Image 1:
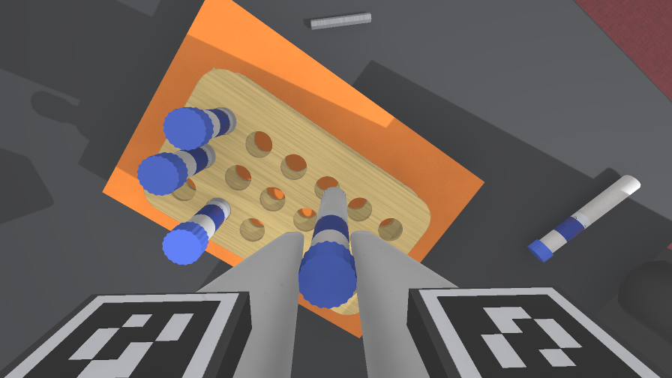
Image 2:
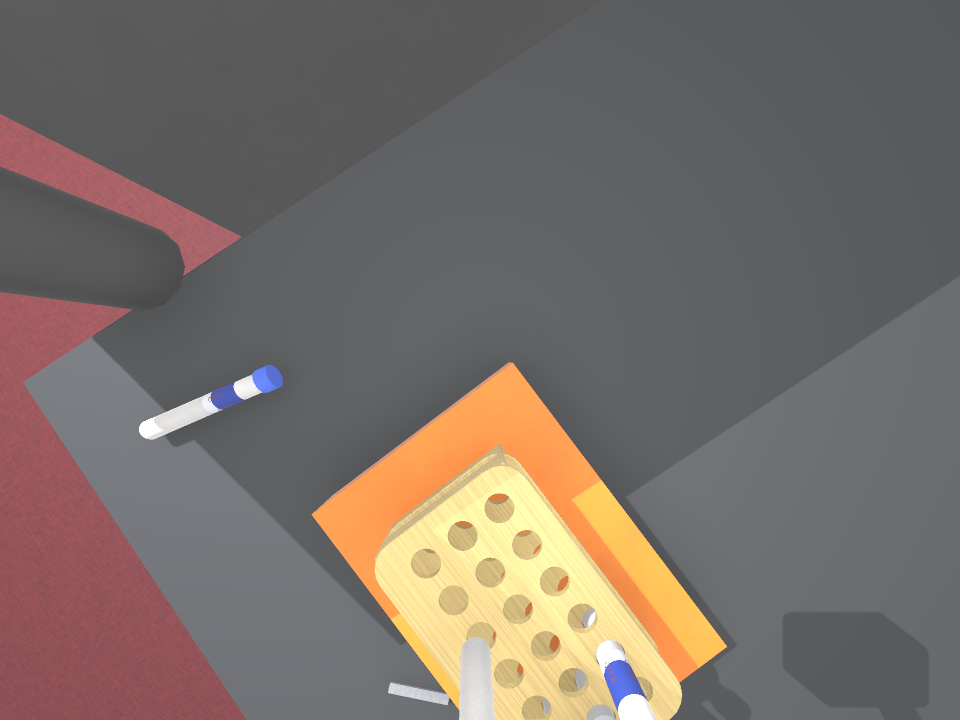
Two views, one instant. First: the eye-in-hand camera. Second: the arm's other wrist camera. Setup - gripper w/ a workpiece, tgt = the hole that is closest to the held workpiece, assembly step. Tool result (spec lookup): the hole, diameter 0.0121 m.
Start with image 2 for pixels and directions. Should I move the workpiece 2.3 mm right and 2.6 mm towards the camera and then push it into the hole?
Not yet. That move goes the wrong way. Swing the workpiece's back end 2° left and 3° towards the camera, pivoting on its leading end. Shift the workpiece 2.3 mm right and 2.6 mm away from the camera. Then slide it straight in.
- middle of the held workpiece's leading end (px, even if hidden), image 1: [334, 198]
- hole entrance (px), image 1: [327, 188]
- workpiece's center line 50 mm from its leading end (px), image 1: [330, 240]
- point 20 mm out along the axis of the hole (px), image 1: [327, 201]
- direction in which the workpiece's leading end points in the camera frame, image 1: [0.02, -0.23, 0.97]
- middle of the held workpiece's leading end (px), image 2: [475, 649]
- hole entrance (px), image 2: [481, 637]
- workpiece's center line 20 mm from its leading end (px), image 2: [476, 703]
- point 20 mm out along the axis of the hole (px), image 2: [481, 682]
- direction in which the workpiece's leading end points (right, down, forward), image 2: [-0.04, -0.05, 1.00]
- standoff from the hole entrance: 9.3 mm
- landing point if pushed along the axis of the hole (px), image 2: [475, 630]
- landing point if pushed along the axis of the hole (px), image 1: [333, 192]
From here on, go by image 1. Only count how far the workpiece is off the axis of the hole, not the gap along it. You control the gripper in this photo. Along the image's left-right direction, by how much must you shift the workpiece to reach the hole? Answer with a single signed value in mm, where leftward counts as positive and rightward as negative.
+2.9 mm
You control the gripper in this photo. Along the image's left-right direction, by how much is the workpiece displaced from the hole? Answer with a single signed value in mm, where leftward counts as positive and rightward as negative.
-2.9 mm
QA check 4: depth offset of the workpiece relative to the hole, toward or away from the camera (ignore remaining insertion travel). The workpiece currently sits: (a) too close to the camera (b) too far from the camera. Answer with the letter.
b
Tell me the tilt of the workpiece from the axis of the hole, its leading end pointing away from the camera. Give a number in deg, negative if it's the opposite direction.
2
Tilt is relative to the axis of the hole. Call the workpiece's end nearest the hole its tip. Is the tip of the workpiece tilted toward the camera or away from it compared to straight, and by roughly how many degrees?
Away from the camera, 2°
